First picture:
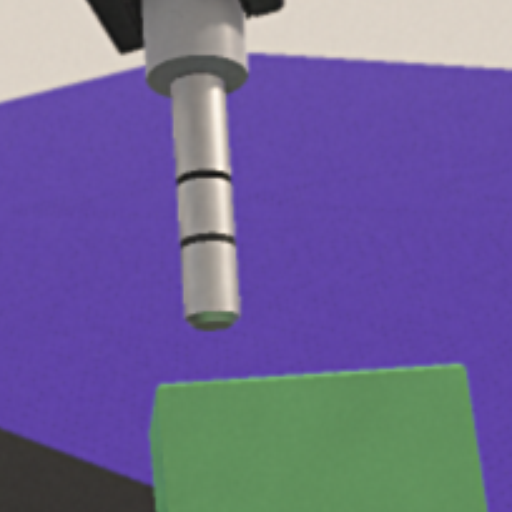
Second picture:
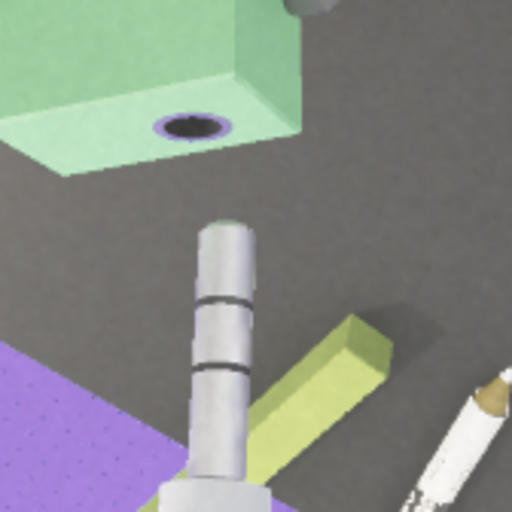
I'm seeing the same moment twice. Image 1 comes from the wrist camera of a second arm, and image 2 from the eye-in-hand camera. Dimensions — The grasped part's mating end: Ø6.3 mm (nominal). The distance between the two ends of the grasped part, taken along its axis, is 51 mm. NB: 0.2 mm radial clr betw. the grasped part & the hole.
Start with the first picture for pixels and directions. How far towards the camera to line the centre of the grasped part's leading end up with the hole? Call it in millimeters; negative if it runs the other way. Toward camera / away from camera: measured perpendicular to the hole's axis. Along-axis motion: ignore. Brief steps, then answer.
The first picture: tip at (213,326), hole at (245,405)
The second picture: tip at (228,227), hole at (192,127)
Let g be the gap along the axis, d the offset away from the first picture's camera, and s the offset to the right in the first picture
s ≈ -2.6 mm
In the first picture it looks 9.3 mm out along the axis: 0.97 g - 0.25 d = 9.3
In the second picture it looks 11.2 mm out along the axis: 0.93 g + 0.35 d + 0.11 s = 11.2
Solving: g = 10.7 mm, d = 4.4 mm
=> 4.4

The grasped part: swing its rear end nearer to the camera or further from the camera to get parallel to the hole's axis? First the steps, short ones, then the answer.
Tip at (213,326)
30 mm back along its center line: (197,78)
If it were straight, that would be at (188,87)
The difference has a component of 9.1 px nearer to the camera
At about 4.27 px/mm, that's 9.1 / 4.27 = 2.1 mm
Its rear end leans asin(2.1 / 30) = 4° that way, so its tip points further from the camera
=> Further

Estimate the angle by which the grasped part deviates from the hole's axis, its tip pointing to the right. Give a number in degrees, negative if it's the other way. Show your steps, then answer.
Tip at (213,326)
30 mm back along its center line: (197,78)
If it were straight, that would be at (188,87)
The difference has a component of 9.7 px to the right
At about 8.45 px/mm, that's 9.7 / 8.45 = 1.1 mm
Its rear end leans asin(1.1 / 30) = 2° that way, so its tip points to the left
=> -2

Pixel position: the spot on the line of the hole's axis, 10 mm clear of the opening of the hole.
(235,317)

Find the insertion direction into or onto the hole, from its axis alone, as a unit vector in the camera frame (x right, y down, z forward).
[0.11, 0.97, -0.23]

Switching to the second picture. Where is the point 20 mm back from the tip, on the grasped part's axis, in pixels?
(220,399)

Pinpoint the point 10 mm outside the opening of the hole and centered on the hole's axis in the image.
(193,212)

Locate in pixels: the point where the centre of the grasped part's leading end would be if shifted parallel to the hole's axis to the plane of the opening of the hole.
(226,137)

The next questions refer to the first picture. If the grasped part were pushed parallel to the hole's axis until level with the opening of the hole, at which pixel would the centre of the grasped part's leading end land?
(222,417)

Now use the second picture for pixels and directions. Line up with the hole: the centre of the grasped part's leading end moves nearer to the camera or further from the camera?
Nearer

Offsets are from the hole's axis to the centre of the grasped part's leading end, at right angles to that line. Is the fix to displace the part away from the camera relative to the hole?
No

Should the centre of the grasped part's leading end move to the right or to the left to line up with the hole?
Left

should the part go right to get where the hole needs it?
no
